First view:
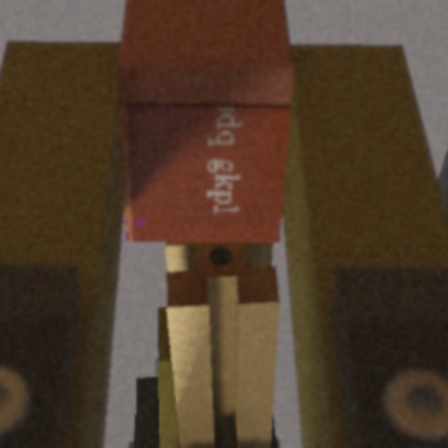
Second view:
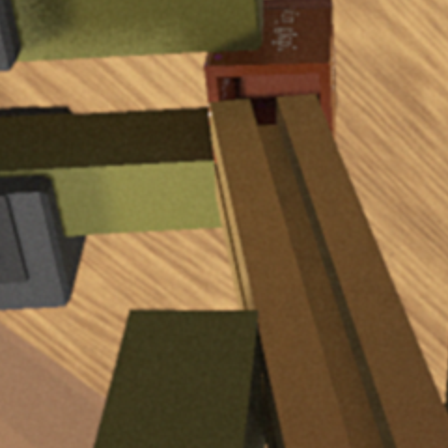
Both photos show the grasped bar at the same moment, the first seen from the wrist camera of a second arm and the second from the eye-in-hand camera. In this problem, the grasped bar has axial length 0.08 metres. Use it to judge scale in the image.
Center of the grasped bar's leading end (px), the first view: (220, 256)
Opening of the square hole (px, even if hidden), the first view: (202, 189)
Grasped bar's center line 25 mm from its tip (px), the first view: (222, 342)
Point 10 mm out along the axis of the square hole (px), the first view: (201, 243)
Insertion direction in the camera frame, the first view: [0.01, -0.82, -0.57]
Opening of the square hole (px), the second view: (271, 121)
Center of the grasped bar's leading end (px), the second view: (264, 146)
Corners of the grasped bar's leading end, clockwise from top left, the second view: (209, 102), (315, 94), (316, 188), (216, 197)
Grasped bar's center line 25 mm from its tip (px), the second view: (291, 235)
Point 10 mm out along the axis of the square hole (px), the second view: (267, 154)
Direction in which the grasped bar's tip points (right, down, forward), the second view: [-0.19, -0.57, 0.80]
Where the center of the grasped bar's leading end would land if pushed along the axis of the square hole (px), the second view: (270, 106)
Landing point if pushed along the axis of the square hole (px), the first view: (222, 189)
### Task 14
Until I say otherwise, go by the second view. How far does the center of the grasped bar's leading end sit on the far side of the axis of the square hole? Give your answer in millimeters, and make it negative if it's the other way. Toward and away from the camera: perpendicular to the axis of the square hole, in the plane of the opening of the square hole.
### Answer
-3
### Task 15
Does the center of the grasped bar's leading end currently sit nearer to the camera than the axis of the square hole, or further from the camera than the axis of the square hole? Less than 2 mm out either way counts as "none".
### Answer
Nearer
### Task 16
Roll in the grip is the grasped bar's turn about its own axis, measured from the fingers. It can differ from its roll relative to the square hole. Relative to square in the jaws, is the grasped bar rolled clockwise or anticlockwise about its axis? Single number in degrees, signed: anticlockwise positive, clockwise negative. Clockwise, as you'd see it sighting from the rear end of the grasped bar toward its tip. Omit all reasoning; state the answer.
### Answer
0
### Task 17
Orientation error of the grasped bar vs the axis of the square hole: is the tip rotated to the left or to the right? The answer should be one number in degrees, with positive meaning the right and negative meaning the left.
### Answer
-11
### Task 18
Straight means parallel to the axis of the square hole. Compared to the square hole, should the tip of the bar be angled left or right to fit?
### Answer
Right.
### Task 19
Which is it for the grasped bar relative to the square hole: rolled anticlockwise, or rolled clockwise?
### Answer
Clockwise
